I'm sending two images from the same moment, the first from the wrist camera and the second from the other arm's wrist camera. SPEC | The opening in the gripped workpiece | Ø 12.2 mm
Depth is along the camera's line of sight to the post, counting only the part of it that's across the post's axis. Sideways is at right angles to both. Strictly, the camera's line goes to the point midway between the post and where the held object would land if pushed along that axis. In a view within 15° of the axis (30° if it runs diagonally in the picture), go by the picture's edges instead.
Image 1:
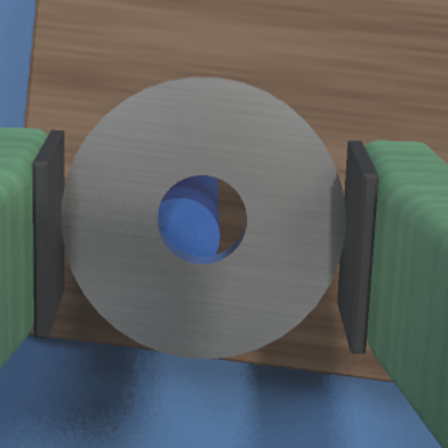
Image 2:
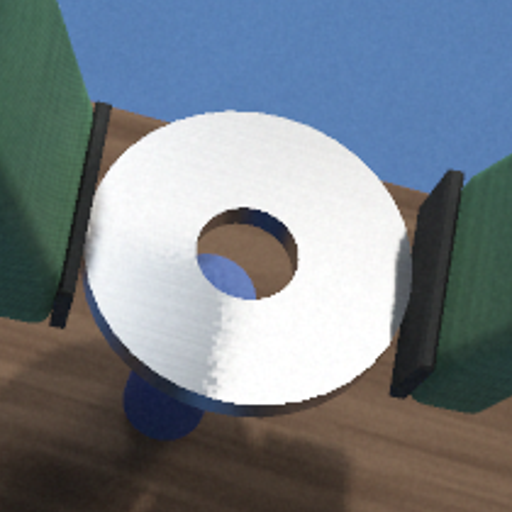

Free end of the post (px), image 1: (179, 236)
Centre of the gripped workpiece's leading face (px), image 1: (202, 213)
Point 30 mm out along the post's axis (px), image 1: (171, 309)
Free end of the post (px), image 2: (208, 297)
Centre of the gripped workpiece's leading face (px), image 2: (240, 268)
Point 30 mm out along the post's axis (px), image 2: (250, 200)
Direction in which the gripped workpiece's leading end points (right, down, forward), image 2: [0.03, 0.43, 0.90]
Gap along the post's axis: 1 mm
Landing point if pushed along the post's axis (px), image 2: (239, 273)
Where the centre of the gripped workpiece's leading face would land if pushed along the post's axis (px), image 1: (202, 211)
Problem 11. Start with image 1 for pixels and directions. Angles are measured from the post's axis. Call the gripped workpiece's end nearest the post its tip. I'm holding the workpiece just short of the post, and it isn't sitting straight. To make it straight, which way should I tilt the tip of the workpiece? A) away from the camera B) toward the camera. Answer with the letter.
B
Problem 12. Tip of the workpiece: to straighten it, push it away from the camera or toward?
Toward
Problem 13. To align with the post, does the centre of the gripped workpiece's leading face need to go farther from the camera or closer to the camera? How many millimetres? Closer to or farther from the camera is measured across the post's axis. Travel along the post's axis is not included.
4 mm farther
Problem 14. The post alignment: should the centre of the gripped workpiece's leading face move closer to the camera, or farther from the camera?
Farther
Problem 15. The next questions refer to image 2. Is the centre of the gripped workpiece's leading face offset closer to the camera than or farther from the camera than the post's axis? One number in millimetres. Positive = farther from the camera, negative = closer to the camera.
4
